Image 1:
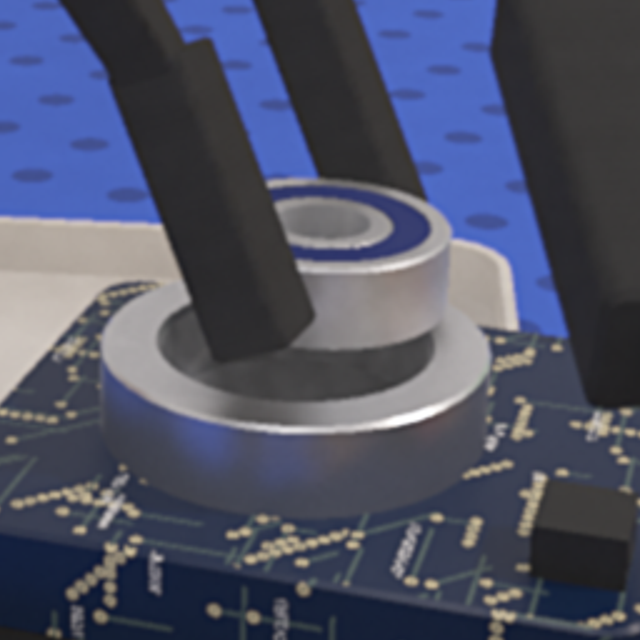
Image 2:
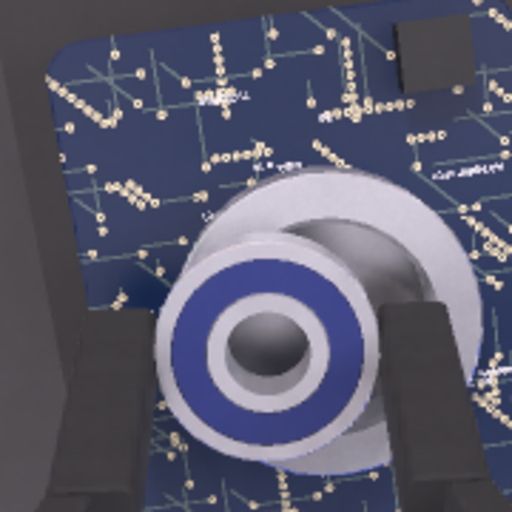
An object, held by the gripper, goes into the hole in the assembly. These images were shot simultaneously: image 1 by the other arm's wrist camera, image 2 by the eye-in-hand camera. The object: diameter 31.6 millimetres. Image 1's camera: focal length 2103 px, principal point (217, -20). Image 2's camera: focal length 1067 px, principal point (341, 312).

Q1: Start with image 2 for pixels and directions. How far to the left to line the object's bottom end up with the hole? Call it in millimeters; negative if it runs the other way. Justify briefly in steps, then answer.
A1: Leading end at (268, 337), hole at (329, 329)
Gap along the axis ≈ 2.1 mm
Pushed straight in, it lands at (268, 334)
Its miss has a component of 61.1 px to the left
Scale that way ≈ 6.69 px/mm
Offset = 61.1 / 6.69 = 9.1 mm
Answer: -9.1
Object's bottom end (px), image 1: (319, 296)
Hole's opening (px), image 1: (295, 340)
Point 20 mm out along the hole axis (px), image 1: (299, 183)
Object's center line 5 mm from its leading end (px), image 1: (321, 258)
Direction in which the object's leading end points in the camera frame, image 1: [-0.03, 0.97, 0.25]
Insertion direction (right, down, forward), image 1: [-0.02, 0.97, 0.25]
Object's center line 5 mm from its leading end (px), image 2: (268, 345)
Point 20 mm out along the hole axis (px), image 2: (338, 365)
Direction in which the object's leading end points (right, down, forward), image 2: [-0.06, -0.21, 0.98]
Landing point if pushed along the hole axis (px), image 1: (318, 311)
